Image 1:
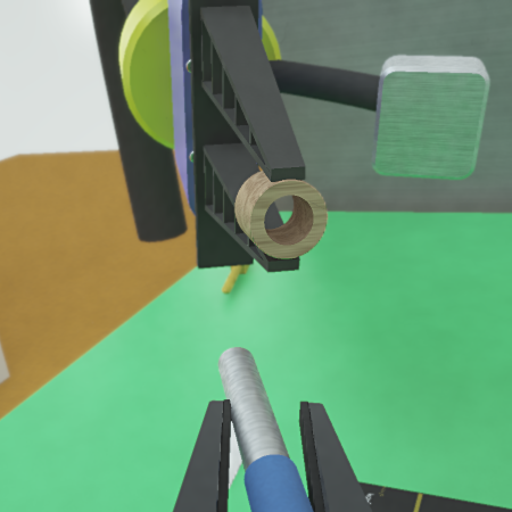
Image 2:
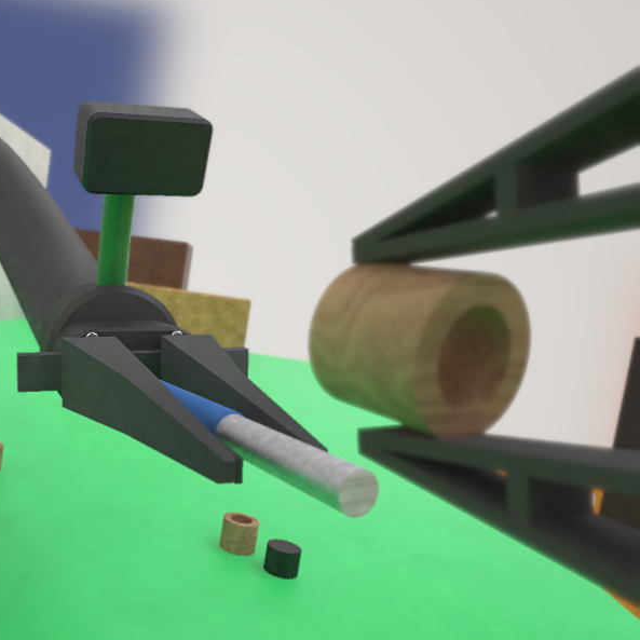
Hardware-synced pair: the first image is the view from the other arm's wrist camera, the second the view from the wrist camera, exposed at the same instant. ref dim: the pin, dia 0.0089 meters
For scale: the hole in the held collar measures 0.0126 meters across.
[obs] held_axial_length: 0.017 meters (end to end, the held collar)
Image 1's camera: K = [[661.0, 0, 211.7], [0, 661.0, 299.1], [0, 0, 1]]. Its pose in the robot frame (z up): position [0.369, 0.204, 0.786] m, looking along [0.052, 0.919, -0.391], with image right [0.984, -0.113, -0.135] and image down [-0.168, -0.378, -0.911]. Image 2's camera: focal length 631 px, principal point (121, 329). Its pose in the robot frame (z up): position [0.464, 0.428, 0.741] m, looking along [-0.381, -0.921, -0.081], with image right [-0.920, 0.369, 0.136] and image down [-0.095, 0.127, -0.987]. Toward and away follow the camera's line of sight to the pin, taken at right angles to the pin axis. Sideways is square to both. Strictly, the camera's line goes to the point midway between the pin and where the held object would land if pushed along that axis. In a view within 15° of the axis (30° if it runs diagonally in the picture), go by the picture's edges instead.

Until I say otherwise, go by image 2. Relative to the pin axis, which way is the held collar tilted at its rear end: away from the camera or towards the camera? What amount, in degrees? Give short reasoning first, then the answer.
If it were straight, the held collar would be seen about 43° from end-on
It's seen about 47° from end-on
Its rear end leans 47 - 43 = 4° away from the camera, so its leading end points towards the camera
Answer: away, 4 deg
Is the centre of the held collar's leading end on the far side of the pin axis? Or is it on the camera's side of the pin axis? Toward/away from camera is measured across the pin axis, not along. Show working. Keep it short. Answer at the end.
Image 2: leading end at (362, 333), pin at (359, 493)
Image 1: leading end at (289, 220), pin at (236, 363)
Let g be the gap along the axis, d the offset away from image 2's camera, and s the offset downward in image 2
s ≈ -23.9 mm
In image 2 it looks -7.9 mm out along the axis: 0.73 g + 0.68 d + 0.09 s = -7.9
In image 1 it looks 22.7 mm across the axis (right is positive): -1.0 d + 0.07 s = 22.7
Solving: g = 14.8 mm, d = -24.4 mm
Answer: camera's side
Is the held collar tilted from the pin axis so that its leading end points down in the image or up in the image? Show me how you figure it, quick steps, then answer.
Leading end at (362, 333)
10 mm back along its center line: (423, 346)
If it were straight, that would be at (420, 341)
The difference has a component of 3.3 px down in the image
At about 7.92 px/mm, that's 3.3 / 7.92 = 0.4 mm
Its rear end leans asin(0.4 / 10) = 2° that way, so its leading end points up in the image
Answer: up
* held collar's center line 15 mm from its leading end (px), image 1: (273, 208)
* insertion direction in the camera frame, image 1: [0.12, 0.40, -0.91]
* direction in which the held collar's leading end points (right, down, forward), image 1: [0.18, 0.33, -0.93]
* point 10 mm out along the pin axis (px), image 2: (403, 514)
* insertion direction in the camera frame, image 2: [-0.37, -0.10, 0.92]
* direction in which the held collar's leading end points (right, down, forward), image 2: [-0.43, -0.17, 0.89]
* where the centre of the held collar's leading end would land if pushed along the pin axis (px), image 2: (295, 322)
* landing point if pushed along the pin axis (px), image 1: (303, 240)
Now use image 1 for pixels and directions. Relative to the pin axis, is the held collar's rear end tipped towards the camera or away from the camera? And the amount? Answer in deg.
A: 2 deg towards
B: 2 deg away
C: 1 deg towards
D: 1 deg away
B
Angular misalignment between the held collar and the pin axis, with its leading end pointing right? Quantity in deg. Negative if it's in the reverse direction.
5
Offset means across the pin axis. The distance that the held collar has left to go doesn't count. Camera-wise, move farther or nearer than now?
Farther
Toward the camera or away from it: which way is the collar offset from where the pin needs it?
Toward
